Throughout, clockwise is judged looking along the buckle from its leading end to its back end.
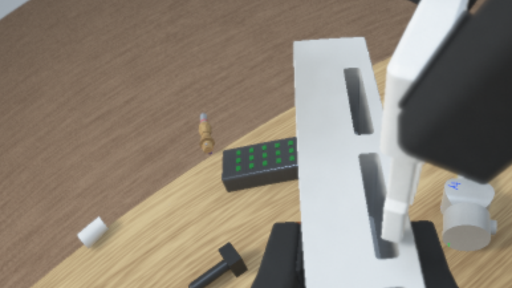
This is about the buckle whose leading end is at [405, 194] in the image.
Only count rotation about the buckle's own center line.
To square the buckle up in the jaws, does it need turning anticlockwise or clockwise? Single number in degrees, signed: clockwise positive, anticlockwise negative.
14
